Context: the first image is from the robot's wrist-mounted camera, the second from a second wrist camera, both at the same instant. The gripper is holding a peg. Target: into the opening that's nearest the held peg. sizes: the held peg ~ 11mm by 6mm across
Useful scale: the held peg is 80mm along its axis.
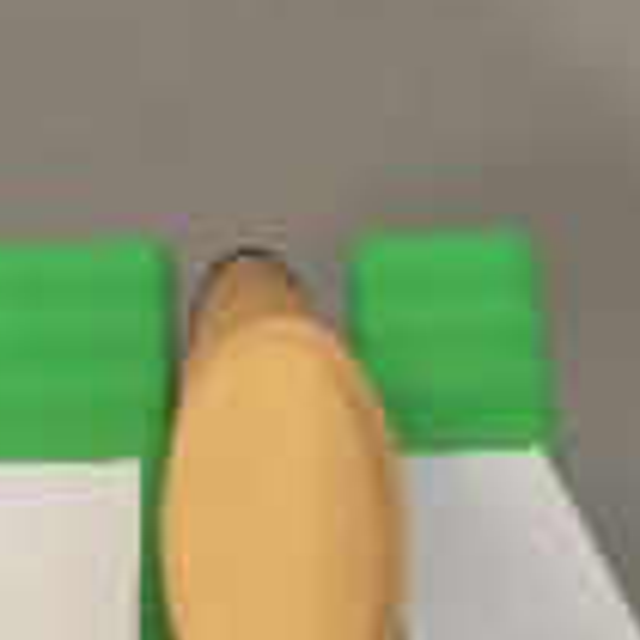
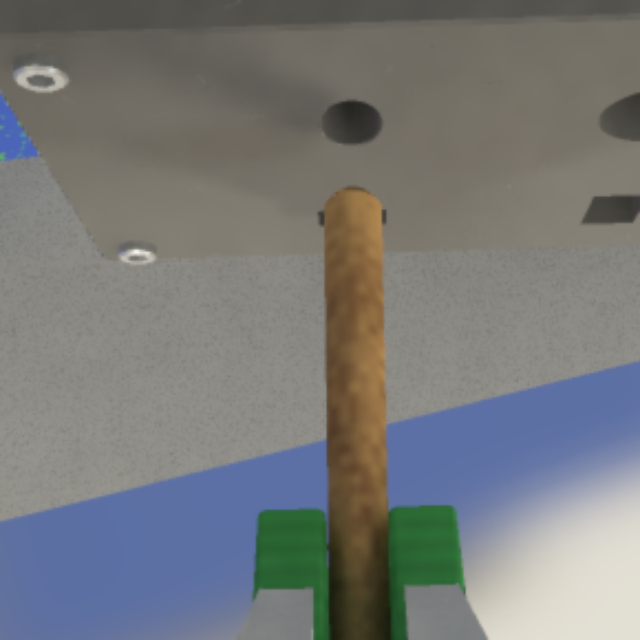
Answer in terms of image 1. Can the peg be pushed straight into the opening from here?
Yes. It's lined up and straight, so push it straight in.
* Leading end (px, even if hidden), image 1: x=253, y=374
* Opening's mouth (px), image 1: x=253, y=366
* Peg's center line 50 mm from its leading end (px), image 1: x=268, y=454
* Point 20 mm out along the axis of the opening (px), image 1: x=252, y=391
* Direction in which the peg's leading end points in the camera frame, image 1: [0.00, 0.04, 1.00]
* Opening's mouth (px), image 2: x=350, y=124
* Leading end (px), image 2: x=352, y=203
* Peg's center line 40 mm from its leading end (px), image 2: x=359, y=593
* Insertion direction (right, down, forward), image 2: [-0.03, -0.98, 0.18]
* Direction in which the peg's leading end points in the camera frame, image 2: [-0.01, -0.99, 0.17]
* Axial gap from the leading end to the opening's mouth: 9 mm
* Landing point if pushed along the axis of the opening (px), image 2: x=350, y=125
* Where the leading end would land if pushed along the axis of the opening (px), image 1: x=254, y=364

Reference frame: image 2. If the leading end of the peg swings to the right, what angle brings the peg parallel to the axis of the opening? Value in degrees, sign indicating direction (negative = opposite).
-1
